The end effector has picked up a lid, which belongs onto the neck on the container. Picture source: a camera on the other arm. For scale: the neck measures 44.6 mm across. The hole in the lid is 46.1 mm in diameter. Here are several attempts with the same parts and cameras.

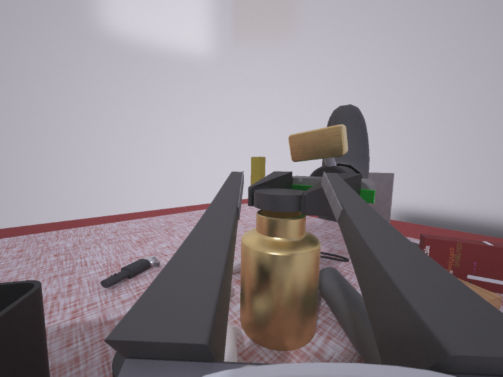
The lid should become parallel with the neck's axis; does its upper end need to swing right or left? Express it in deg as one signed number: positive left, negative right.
0
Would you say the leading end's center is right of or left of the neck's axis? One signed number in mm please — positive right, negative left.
0.0
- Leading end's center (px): (281, 206)
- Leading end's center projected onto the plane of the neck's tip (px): (280, 212)
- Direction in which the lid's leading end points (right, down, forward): [-0.02, 0.99, 0.10]

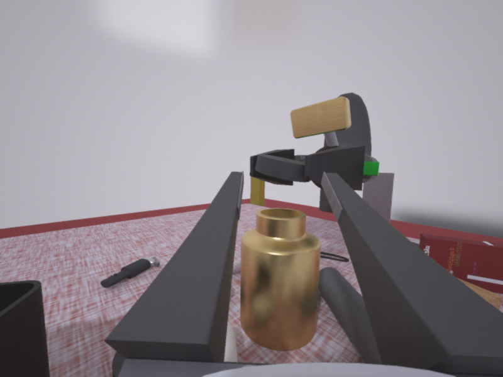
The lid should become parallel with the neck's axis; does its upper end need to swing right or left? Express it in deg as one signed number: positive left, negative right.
11
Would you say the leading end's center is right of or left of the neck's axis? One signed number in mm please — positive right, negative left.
0.0
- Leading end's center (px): (282, 174)
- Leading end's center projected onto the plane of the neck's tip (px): (280, 212)
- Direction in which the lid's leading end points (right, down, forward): [-0.19, 0.95, 0.23]

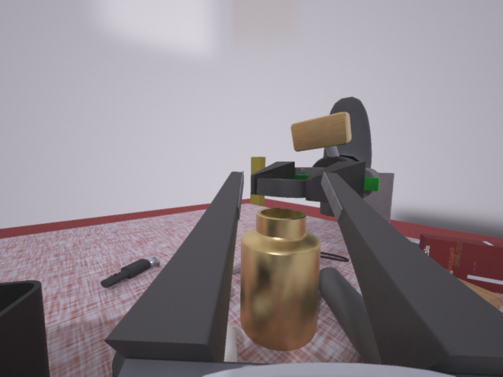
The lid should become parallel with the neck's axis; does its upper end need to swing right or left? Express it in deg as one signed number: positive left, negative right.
1
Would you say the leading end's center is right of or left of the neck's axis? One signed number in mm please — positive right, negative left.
2.5
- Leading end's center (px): (284, 194)
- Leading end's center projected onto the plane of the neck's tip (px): (283, 213)
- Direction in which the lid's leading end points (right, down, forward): [-0.04, 1.00, 0.07]

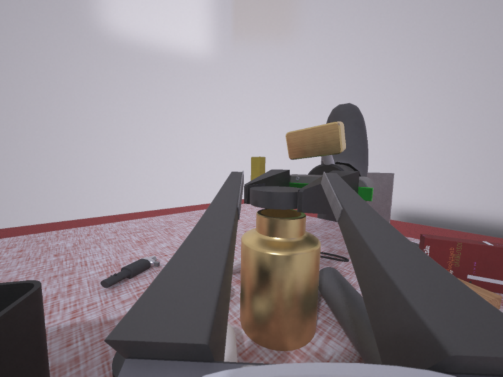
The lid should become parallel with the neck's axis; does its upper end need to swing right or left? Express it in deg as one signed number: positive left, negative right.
0
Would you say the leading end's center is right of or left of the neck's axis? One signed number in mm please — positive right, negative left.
-3.4
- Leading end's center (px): (277, 204)
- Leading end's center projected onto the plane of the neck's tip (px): (277, 213)
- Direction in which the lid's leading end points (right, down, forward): [-0.02, 0.99, 0.10]

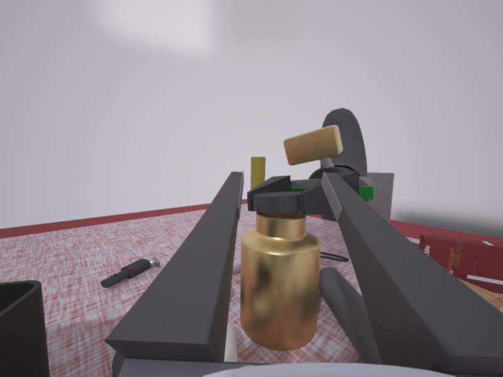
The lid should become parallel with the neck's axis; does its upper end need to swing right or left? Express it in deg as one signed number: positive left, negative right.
-5
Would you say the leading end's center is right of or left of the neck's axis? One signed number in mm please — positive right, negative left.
0.0
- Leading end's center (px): (280, 208)
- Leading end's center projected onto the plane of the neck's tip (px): (280, 212)
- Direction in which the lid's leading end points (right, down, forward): [0.06, 1.00, 0.05]

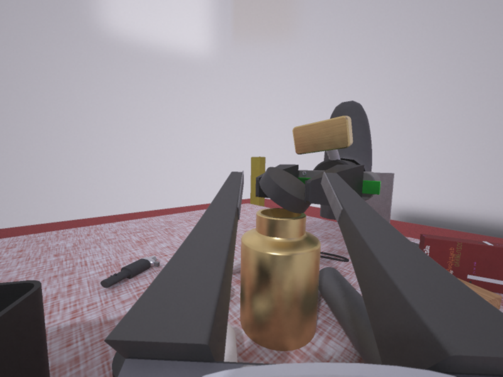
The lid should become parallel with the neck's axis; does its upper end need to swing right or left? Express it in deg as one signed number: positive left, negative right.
31
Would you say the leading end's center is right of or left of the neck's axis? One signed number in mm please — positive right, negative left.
1.1
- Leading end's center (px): (282, 194)
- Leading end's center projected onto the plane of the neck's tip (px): (282, 212)
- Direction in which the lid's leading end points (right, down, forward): [-0.48, 0.77, 0.42]

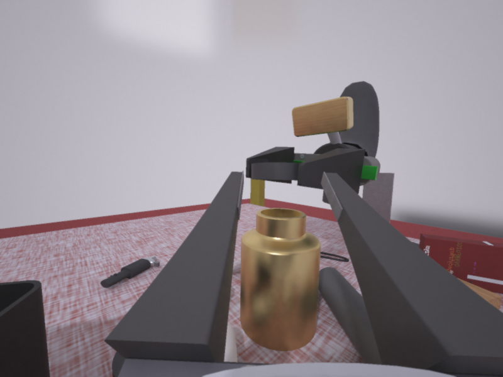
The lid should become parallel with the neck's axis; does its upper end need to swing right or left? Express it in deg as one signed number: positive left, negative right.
0
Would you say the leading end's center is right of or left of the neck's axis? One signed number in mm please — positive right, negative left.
-2.7
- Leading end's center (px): (278, 179)
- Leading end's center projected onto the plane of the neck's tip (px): (277, 212)
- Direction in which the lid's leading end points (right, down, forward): [-0.02, 1.00, 0.05]

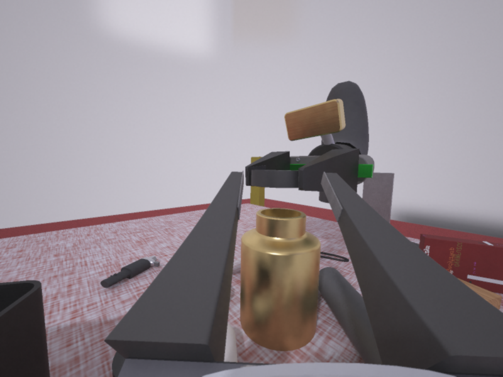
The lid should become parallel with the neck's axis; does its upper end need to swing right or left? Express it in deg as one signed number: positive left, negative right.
0
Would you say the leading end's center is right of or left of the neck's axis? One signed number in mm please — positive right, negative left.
-3.1
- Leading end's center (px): (278, 185)
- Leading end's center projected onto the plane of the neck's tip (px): (277, 212)
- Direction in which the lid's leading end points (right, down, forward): [-0.02, 0.99, 0.10]
